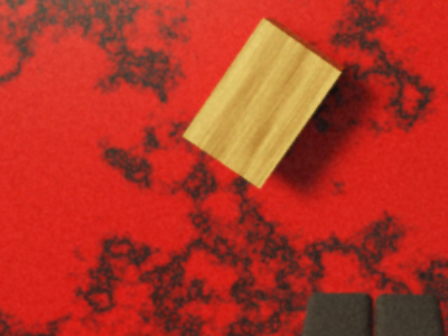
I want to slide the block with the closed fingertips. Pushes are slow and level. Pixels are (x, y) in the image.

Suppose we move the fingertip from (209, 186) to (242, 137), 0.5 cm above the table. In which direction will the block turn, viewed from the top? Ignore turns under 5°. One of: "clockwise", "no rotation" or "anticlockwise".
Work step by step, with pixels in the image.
In the image, it goes mostly up.
The center of mass is at (266, 100). Projected to the push's height, it's at (270, 97).
The push's line passes through the center of mass.
Pushing up, through the center of mass, slides it with almost no turn.
Answer: no rotation
